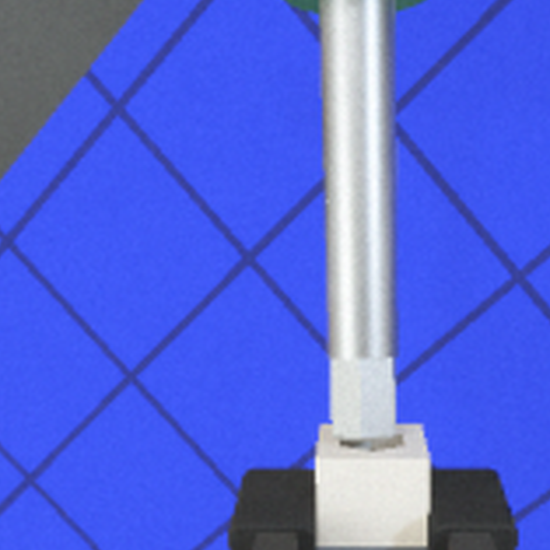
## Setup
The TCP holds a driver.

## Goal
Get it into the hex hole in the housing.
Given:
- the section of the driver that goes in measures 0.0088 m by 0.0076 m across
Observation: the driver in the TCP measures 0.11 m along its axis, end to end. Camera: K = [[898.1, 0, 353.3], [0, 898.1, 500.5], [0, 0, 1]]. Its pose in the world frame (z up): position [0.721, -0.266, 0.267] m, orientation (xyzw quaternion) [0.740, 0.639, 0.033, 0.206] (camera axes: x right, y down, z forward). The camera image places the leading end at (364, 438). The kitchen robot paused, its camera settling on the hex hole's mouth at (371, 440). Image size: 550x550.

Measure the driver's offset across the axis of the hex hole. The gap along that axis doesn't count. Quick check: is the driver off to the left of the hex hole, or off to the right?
It's off to the left.

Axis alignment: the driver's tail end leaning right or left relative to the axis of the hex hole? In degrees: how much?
1 degree left

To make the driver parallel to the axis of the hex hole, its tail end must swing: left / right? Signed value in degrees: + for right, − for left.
1

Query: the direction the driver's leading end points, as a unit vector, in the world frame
[0.98, -0.13, 0.17]
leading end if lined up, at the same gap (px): (371, 434)

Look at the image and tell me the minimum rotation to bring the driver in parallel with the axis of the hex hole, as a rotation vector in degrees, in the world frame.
[2, 10, -3]

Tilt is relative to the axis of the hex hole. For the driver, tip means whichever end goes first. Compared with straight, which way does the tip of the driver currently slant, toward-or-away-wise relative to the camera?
Toward the camera

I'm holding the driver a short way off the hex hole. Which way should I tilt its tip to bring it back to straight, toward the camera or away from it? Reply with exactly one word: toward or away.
away
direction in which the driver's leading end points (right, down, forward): [0.02, 0.98, 0.18]
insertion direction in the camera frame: [0.00, 0.94, 0.35]
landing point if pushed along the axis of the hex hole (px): (364, 444)
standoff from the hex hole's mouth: 0.8 mm
